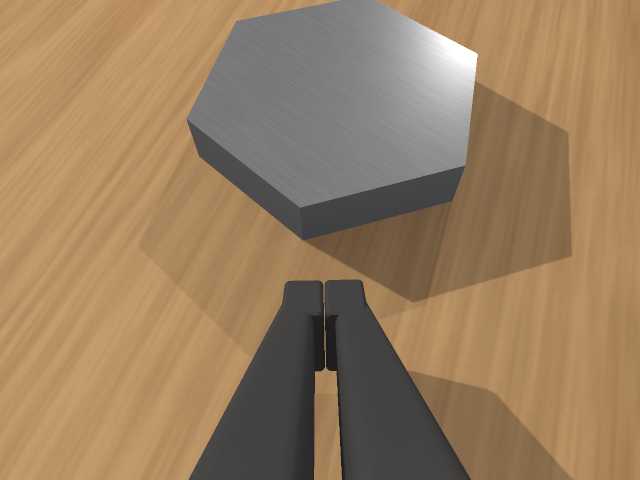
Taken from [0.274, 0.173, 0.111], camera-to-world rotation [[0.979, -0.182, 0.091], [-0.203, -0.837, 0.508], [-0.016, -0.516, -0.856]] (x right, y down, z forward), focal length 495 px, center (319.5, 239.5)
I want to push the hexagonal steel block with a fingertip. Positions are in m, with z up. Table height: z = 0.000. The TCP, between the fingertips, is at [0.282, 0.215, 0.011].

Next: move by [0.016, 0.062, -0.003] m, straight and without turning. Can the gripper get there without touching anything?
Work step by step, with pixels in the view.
Path of the gripper's tip: [324, 307] to [333, 106]
Height above the table: 0.011 m to 0.008 m
After 0.021 m, a finger hits the hexagonal steel block at [300, 207].
Answer: No

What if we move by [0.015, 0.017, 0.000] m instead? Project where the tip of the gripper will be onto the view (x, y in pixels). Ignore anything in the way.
[372, 229]

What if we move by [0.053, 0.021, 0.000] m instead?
[515, 189]

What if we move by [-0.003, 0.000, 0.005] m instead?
[308, 300]

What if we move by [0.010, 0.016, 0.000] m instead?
[349, 237]

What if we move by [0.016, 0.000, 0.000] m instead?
[394, 292]
